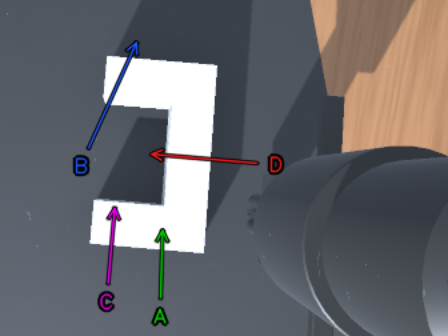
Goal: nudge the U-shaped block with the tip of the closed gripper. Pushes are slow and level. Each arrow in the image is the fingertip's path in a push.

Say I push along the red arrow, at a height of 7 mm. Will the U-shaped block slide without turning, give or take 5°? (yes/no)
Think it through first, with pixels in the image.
The push goes from (257, 163) to (151, 154).
In the image, it goes mostly left.
The center of mass is at (164, 155).
The push's line passes through the center of mass.
Pushing left, through the center of mass, slides it with almost no turn.
Answer: yes
